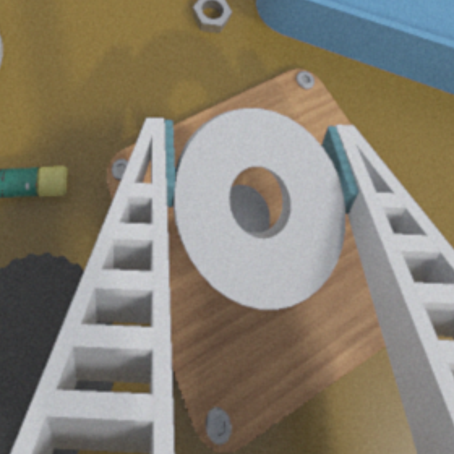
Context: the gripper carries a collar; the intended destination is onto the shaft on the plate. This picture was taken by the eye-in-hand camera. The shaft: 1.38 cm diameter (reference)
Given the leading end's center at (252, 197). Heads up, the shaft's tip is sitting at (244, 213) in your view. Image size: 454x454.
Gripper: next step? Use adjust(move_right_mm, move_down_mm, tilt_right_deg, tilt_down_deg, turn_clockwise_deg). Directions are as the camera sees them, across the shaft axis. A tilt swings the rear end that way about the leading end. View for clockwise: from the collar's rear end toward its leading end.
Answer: adjust(0.8, 0.4, -1, -17, 0)
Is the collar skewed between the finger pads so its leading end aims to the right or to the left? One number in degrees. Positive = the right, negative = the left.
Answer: -2
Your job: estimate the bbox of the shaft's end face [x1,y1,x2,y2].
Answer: [219, 184, 270, 244]
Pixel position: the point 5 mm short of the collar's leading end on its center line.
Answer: (258, 200)
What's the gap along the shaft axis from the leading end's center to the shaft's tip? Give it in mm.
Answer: Unclear when looking along the axis: probably 7 to 24 mm. A look from the side would settle it.
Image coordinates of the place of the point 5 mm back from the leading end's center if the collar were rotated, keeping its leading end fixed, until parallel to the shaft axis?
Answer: (256, 193)
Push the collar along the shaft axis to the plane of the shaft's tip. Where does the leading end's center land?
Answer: (241, 211)
